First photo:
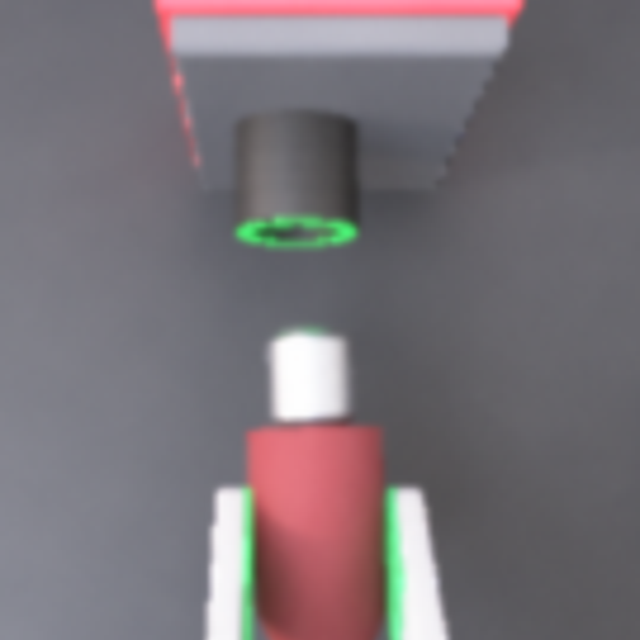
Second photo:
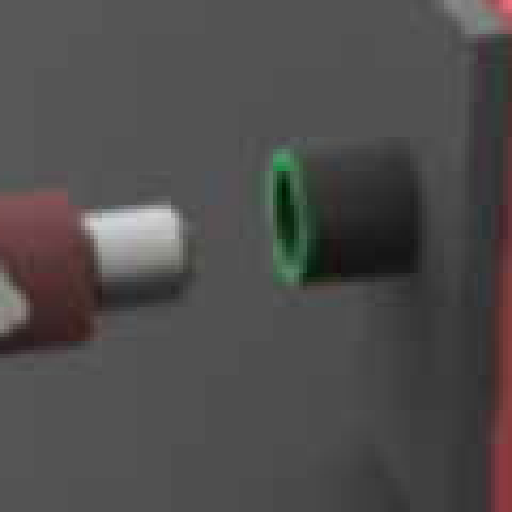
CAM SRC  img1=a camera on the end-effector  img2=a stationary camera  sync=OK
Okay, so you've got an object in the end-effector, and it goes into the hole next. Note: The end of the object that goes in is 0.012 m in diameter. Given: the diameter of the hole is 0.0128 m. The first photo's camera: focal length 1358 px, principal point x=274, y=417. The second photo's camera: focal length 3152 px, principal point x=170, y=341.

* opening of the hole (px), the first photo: x=296, y=232
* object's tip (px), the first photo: x=310, y=329
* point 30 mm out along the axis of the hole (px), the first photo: x=297, y=447
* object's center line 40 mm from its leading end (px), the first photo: x=322, y=613
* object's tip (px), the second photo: x=185, y=252
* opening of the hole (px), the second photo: x=286, y=216
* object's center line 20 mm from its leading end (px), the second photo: x=27, y=274
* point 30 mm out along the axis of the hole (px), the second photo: x=49, y=237
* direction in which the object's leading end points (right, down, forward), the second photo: [0.96, -0.14, 0.23]
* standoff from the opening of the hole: 13 mm
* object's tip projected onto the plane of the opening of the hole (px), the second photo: x=290, y=242
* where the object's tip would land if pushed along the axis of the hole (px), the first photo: x=309, y=236
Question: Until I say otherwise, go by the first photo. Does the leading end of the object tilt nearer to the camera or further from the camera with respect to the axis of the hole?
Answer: nearer
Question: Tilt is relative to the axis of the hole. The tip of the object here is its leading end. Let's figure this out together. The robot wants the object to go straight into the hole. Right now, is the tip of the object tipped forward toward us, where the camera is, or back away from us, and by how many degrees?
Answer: Forward toward us, 2 degrees.
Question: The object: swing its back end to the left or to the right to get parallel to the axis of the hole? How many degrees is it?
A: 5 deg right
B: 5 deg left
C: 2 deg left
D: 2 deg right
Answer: C
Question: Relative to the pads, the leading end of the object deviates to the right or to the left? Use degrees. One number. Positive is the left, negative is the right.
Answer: 2
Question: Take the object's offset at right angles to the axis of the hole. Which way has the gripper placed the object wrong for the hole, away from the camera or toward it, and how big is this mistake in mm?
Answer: Away from the camera, 3 mm.
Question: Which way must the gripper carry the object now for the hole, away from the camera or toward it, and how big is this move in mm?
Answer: Toward the camera, 3 mm.
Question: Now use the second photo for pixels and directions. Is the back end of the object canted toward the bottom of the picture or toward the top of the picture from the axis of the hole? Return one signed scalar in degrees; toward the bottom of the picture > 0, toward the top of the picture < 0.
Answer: 3
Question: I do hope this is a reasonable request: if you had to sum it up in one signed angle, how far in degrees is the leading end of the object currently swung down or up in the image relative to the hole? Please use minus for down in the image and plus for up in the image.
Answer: +3°
